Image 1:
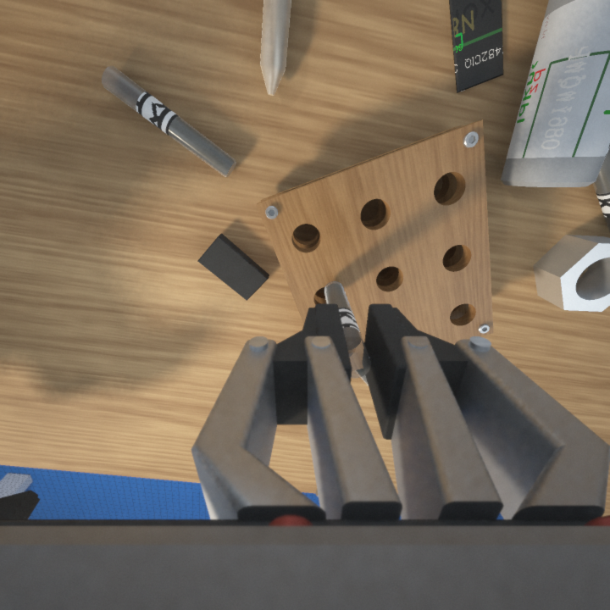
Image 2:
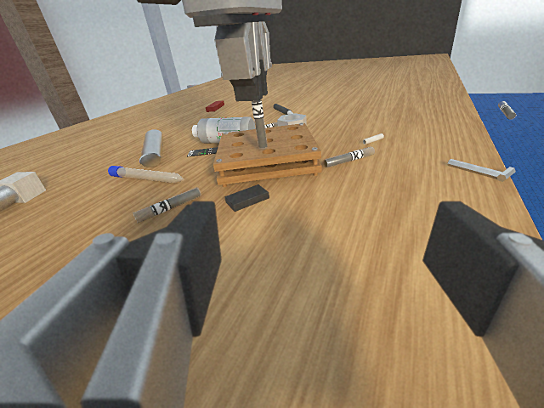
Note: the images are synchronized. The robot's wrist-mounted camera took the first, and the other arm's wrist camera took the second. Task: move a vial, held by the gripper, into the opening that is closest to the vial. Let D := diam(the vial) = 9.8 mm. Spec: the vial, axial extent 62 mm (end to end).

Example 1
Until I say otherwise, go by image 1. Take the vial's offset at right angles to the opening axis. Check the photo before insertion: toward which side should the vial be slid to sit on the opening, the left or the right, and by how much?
The left, 4.5 mm
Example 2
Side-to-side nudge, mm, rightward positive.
-4.5 mm
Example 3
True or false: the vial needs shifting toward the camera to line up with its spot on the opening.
False
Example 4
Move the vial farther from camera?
Yes
